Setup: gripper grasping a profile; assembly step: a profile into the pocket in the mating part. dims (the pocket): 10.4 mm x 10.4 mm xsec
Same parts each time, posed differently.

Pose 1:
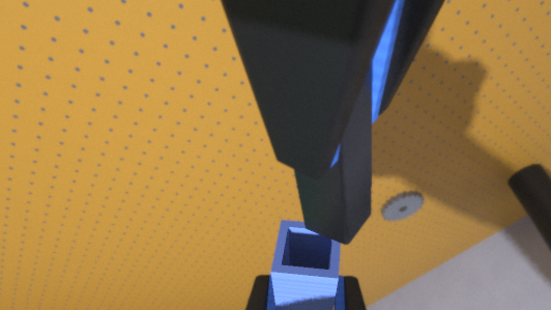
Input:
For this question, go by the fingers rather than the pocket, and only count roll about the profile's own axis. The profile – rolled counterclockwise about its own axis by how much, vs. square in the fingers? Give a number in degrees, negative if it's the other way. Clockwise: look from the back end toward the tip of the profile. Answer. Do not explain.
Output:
0
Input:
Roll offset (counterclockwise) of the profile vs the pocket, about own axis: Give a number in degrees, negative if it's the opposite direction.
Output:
-28
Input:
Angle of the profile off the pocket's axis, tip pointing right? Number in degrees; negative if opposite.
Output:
9
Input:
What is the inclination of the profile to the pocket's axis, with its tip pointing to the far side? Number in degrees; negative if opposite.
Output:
-5
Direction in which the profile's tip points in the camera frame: [0.12, 0.67, 0.73]

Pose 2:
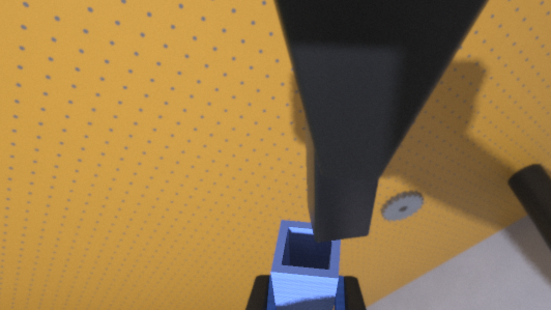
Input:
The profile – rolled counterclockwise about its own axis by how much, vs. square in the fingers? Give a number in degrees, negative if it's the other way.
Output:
15
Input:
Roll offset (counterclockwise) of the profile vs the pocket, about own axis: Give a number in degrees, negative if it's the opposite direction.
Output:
15
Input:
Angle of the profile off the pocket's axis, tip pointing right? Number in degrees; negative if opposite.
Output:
2
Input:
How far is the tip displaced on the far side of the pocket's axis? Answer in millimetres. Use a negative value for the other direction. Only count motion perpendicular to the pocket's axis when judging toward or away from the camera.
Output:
-2
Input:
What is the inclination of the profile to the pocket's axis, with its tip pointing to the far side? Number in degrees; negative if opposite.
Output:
-2
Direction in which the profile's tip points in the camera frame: [0.01, 0.63, 0.77]

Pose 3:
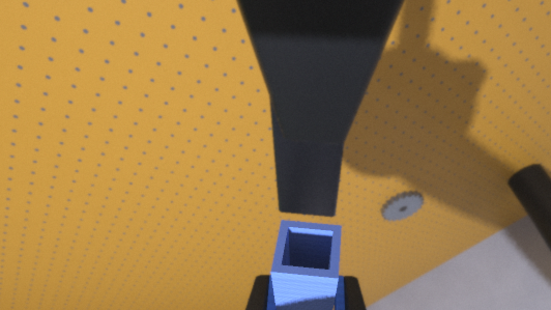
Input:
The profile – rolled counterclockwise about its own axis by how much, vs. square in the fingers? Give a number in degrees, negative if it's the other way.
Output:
0
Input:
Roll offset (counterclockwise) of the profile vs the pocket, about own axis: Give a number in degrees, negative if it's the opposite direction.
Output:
0
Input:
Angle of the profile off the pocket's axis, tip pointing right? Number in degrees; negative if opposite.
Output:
0
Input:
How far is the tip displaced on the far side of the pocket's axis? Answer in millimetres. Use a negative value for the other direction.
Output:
0
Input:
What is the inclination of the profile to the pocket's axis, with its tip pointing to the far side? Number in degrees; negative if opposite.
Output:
0
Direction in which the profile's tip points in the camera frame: [-0.03, 0.60, 0.80]

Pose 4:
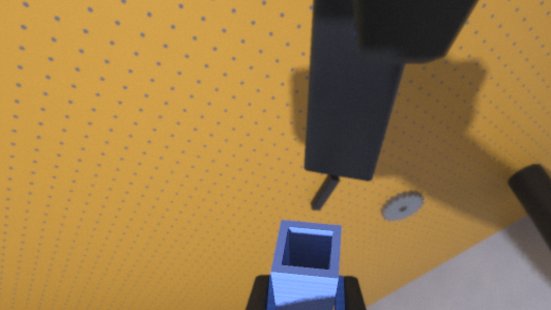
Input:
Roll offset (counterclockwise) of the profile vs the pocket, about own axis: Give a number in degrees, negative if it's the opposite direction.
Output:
-4
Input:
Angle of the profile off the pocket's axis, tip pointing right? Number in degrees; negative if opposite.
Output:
-2
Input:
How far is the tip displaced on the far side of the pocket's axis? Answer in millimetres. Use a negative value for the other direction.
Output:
-2
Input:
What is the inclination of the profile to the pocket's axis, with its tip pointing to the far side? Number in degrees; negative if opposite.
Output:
1
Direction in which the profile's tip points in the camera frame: [-0.06, 0.58, 0.81]

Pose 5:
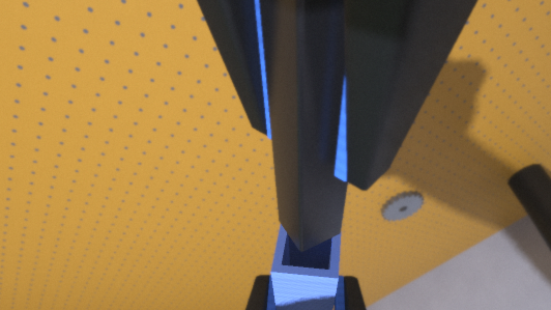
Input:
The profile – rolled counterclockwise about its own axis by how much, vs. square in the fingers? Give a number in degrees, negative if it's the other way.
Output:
-19
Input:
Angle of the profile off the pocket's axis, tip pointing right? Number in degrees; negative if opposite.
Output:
0
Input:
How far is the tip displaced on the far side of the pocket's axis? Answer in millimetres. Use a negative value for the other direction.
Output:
2
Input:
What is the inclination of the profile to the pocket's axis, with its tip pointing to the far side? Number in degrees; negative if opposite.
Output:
0
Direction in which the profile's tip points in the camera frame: [-0.02, 0.60, 0.80]

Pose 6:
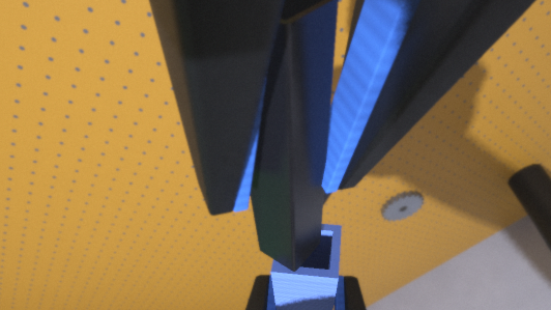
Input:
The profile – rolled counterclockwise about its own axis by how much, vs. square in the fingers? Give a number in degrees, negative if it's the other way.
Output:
29
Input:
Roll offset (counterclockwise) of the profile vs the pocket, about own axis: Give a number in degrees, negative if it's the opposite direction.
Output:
-29
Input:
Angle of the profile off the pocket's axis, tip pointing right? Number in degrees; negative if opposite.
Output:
0
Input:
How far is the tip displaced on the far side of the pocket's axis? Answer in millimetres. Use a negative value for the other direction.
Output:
0
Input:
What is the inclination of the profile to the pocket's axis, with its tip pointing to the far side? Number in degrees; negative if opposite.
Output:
0
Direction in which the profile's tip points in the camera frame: [-0.03, 0.60, 0.80]

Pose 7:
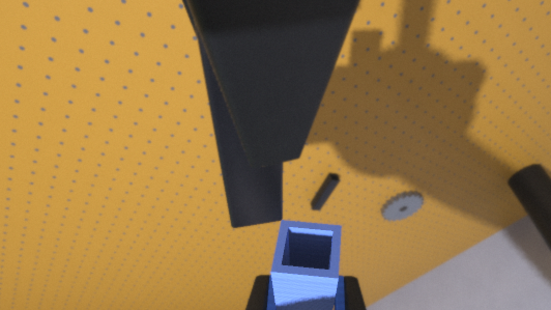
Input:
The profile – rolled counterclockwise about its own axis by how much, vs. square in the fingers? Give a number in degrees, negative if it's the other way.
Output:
-7
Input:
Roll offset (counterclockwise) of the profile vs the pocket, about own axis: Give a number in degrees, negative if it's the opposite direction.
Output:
21
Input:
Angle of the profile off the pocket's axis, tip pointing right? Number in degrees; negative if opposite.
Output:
-3
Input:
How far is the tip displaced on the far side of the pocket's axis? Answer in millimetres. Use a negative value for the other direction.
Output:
4
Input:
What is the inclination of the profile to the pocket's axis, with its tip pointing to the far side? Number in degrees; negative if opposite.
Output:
0
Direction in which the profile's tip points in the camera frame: [-0.08, 0.60, 0.79]
